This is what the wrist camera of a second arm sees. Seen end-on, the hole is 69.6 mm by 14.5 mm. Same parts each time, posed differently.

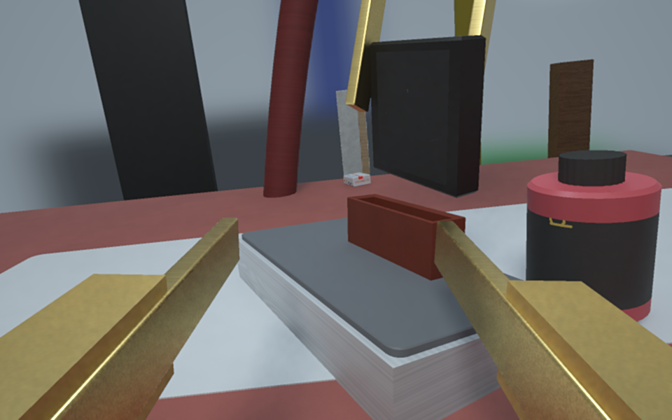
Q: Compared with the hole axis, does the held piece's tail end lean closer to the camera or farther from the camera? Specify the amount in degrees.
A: Closer, 9°
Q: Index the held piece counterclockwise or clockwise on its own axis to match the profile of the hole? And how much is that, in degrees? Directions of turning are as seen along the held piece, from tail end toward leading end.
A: 0°
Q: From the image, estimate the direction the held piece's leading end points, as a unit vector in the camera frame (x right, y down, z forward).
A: [0.07, 0.93, 0.36]

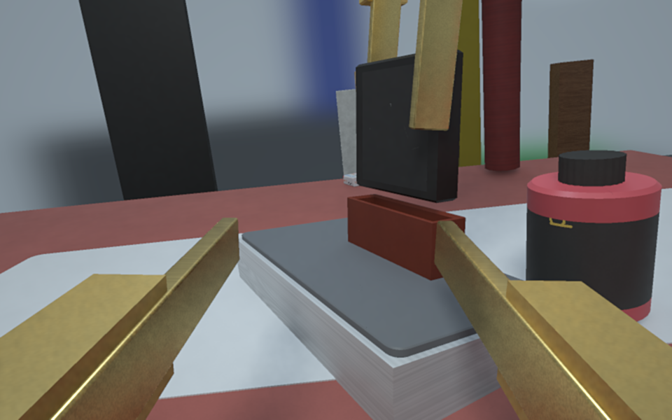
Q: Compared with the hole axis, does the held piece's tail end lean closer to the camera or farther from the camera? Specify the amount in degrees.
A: 0°
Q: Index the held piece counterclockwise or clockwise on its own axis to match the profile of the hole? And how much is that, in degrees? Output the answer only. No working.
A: Clockwise, 2°
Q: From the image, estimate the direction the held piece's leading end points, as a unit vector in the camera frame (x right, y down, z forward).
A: [0.02, 0.98, 0.21]

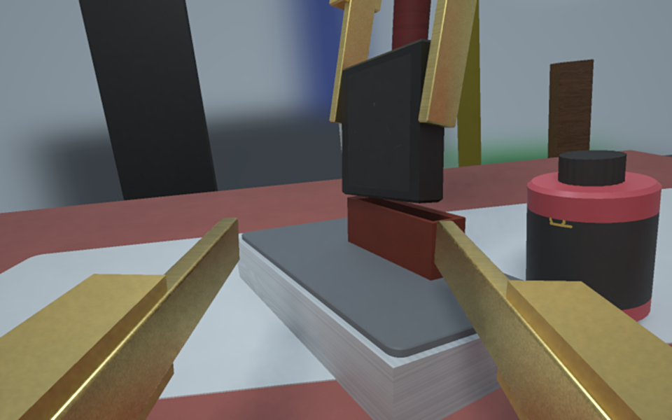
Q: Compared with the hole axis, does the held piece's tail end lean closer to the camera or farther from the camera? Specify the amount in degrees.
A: Farther, 6°
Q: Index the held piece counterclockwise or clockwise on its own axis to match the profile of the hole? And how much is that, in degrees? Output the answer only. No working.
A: 0°
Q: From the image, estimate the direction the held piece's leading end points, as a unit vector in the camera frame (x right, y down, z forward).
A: [0.00, 0.99, 0.11]

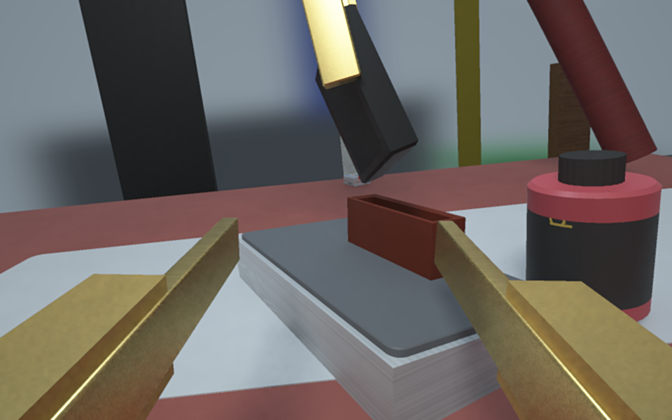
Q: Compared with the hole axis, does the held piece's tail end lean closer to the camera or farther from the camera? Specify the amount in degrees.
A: Farther, 13°
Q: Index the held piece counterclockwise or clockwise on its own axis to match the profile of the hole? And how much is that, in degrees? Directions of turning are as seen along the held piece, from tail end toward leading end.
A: Counterclockwise, 17°
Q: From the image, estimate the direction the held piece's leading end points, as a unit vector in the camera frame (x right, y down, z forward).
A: [0.41, 0.91, -0.07]

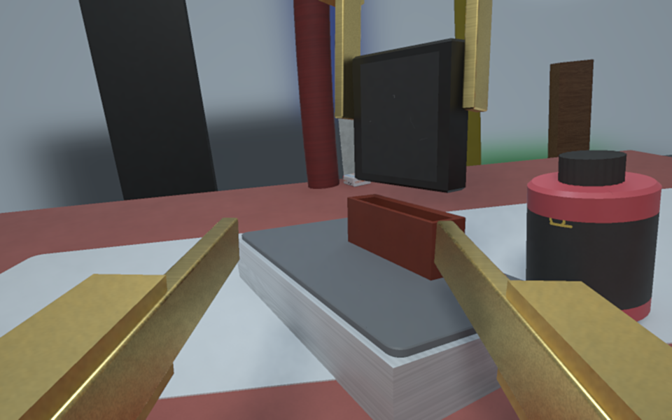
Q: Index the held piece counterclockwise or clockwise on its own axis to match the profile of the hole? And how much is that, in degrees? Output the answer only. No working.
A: Clockwise, 9°
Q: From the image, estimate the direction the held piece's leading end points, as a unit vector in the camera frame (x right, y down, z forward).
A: [0.03, 0.98, 0.21]

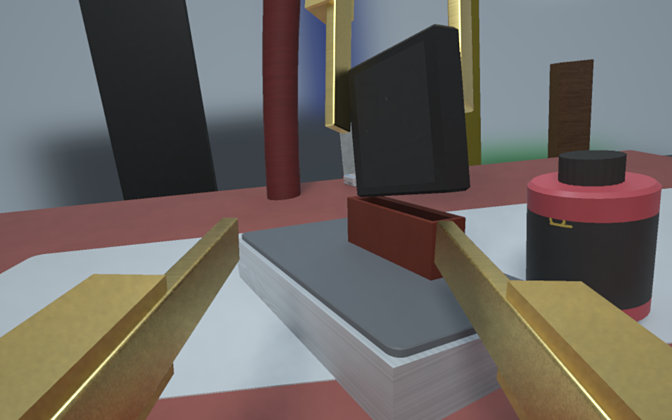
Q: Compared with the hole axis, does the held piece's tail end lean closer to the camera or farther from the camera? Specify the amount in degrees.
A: Farther, 9°
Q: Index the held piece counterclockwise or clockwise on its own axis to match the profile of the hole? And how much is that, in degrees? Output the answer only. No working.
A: Clockwise, 2°
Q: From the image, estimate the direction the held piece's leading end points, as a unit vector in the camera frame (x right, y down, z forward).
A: [0.09, 0.99, 0.05]

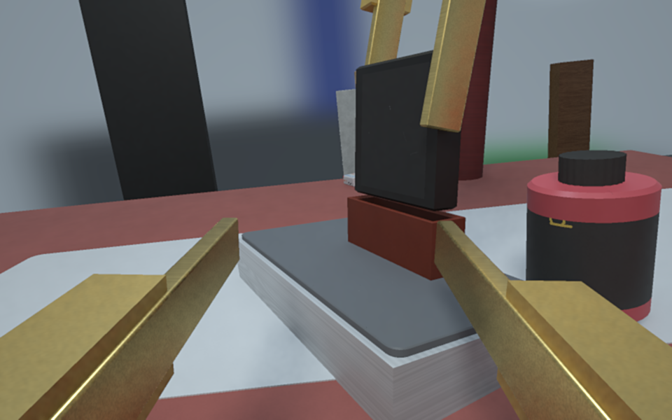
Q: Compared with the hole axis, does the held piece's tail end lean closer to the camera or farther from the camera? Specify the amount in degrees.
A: Farther, 2°
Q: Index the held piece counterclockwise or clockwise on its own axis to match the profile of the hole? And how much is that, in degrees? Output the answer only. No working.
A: 0°
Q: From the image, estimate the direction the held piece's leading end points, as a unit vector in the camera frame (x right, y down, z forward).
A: [0.00, 0.98, 0.19]
